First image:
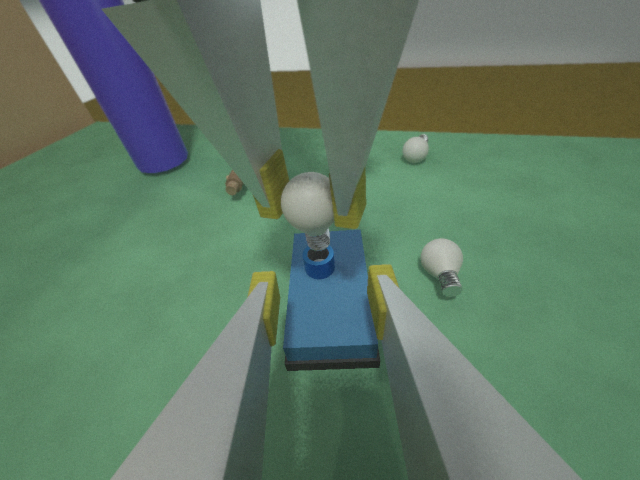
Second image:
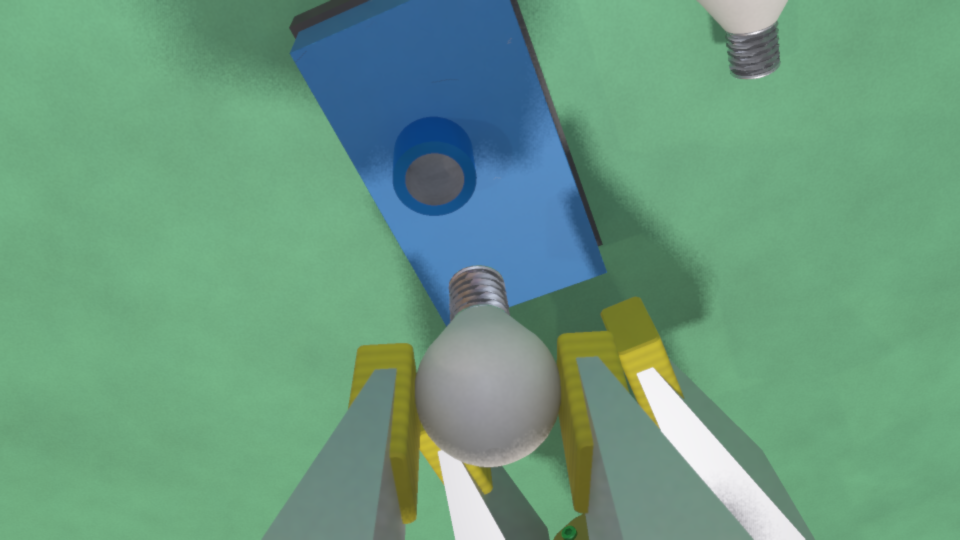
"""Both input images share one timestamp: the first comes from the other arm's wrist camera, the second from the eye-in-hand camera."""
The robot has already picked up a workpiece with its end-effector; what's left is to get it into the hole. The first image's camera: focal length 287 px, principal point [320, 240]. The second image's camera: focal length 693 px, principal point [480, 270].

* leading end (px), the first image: [319, 242]
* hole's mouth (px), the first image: [318, 253]
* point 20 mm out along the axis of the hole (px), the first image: [314, 228]
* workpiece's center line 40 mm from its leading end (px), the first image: [306, 179]
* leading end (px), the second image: [476, 284]
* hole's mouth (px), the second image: [434, 180]
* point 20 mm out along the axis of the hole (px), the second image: [436, 228]
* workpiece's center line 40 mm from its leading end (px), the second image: [494, 452]
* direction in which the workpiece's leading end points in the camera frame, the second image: [-0.08, -0.68, 0.73]
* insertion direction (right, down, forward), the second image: [-0.07, -0.59, 0.80]
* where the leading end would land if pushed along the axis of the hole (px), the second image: [469, 225]
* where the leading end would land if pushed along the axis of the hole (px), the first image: [322, 271]
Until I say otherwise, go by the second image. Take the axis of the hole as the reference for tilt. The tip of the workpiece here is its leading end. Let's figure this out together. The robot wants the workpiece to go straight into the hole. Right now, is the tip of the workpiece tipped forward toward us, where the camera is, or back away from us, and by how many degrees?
Forward toward us, 7 degrees.
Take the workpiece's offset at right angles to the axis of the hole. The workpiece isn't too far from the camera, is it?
Yes, it is.
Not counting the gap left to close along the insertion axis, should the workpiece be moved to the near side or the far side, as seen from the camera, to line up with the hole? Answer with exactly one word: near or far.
near
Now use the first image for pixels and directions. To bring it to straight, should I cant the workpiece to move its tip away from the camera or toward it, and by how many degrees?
Tip toward the camera, 6°
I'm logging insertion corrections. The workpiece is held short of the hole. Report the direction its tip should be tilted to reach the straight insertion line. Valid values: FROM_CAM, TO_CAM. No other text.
TO_CAM
